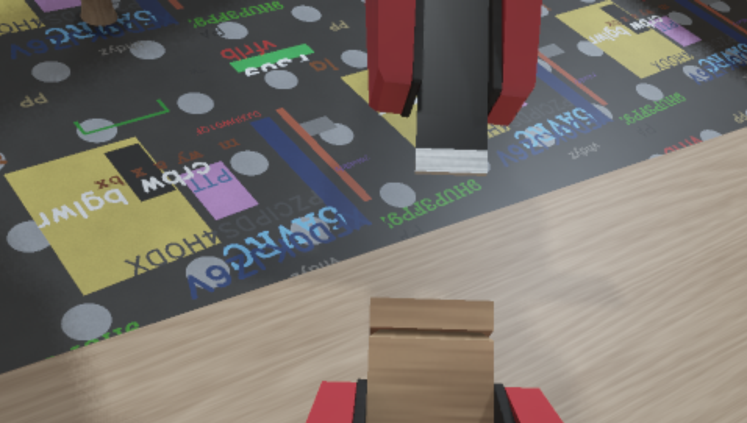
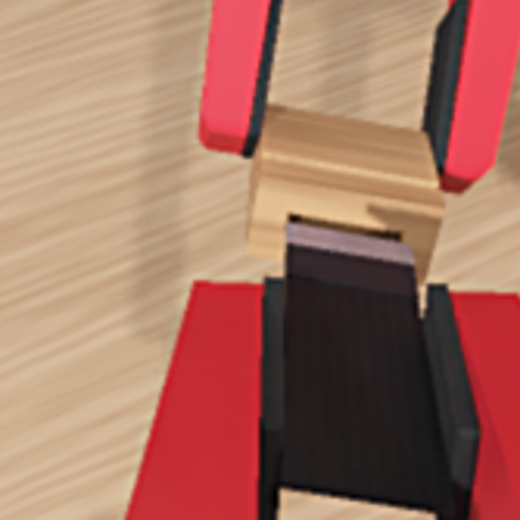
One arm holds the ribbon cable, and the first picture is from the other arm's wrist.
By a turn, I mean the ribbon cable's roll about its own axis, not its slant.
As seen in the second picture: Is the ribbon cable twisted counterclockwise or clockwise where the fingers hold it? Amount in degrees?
8.4° clockwise
